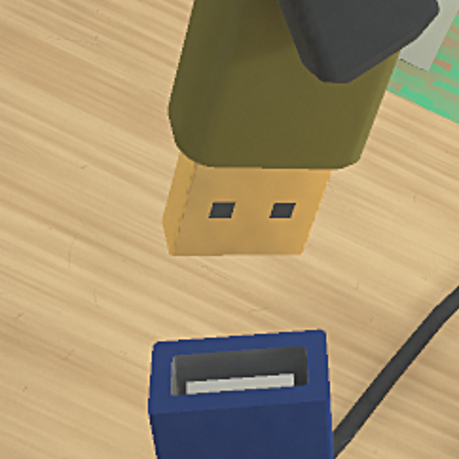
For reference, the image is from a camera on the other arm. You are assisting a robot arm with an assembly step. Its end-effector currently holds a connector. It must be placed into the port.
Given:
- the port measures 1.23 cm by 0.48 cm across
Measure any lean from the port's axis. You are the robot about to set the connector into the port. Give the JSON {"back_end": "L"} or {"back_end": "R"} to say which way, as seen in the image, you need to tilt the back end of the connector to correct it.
{"back_end": "L"}
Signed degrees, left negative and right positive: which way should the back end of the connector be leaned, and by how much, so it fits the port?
-17°
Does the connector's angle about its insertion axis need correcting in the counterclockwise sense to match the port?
No.
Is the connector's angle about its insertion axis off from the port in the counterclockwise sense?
Yes.
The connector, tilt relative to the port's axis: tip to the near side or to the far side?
far side
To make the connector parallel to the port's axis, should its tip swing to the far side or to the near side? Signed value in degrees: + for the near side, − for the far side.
+4
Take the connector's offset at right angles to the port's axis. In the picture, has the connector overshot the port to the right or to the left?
It has overshot to the right.
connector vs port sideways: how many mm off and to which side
0.6 mm, right
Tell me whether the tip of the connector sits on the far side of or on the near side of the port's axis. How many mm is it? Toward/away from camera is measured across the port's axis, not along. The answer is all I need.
4.4 mm to the far side
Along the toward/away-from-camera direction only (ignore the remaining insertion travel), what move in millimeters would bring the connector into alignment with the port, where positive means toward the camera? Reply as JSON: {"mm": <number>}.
{"mm": 4.4}
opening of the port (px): (239, 370)
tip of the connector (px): (232, 238)
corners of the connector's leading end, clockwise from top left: (160, 220), (291, 220), (302, 256), (169, 258)
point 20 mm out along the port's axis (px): (220, 202)
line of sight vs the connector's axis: 47°
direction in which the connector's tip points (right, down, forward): [-0.30, 0.76, 0.57]
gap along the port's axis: 12.0 mm
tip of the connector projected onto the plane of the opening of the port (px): (242, 333)
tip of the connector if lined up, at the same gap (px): (228, 274)
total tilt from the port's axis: 17°
